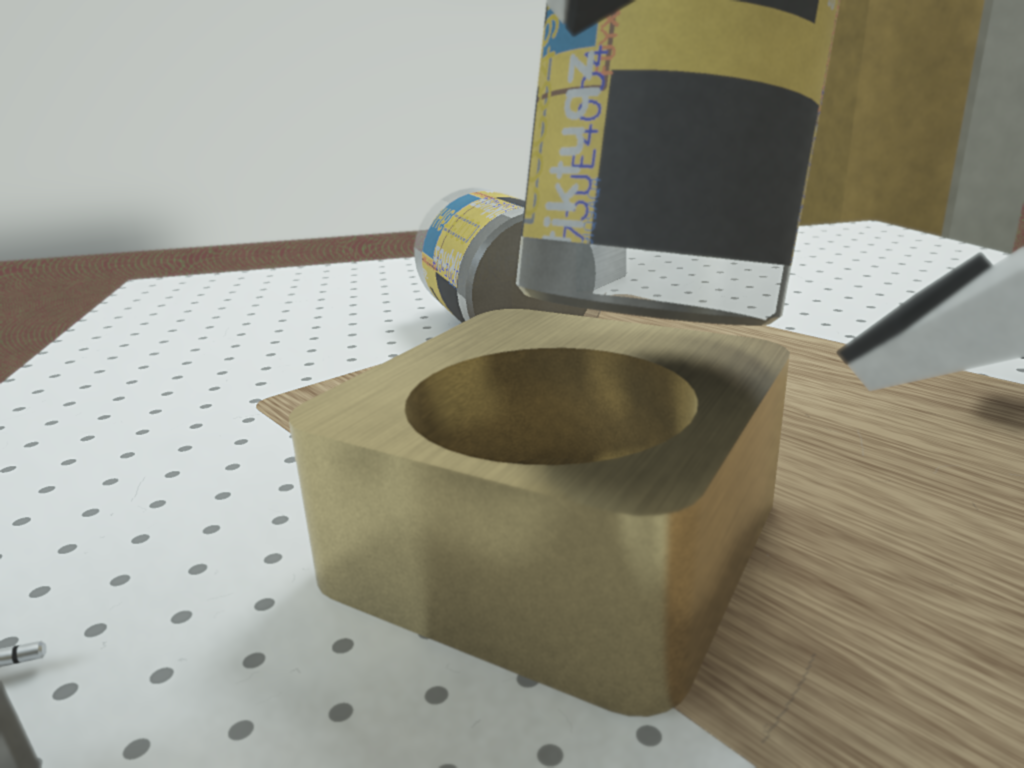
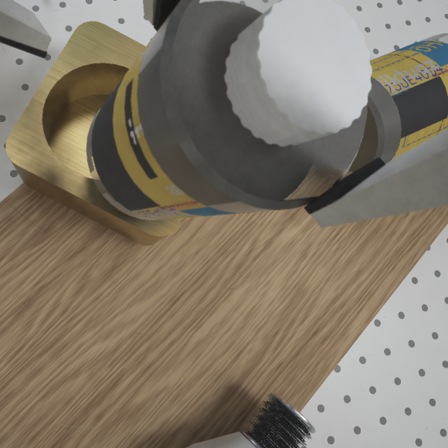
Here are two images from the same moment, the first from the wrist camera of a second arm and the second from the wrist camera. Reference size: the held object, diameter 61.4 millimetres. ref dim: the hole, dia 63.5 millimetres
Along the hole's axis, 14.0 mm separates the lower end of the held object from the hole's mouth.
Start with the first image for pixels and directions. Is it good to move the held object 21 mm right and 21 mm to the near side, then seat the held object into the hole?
Not yet. That move goes the wrong way. Tilt the held object's back end 7.1 degrees left and 11.8 degrees to the near side, pivoting on its bottom. Shift the held object 21 mm left and 21 mm to the near side. Then guide it straight in.
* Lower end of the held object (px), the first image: (644, 306)
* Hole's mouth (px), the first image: (549, 395)
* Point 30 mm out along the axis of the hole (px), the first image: (546, 261)
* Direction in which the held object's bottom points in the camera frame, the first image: [-0.11, 0.97, 0.20]
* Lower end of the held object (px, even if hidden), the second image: (150, 154)
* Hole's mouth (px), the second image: (106, 120)
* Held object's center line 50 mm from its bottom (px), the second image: (204, 124)
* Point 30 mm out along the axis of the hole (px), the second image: (110, 89)
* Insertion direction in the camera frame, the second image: [-0.12, 0.18, 0.98]
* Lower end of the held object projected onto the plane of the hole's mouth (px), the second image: (145, 164)
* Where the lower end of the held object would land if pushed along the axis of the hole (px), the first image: (642, 362)
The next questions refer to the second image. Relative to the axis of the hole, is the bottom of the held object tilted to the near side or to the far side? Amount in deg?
Far side, 4.6 degrees
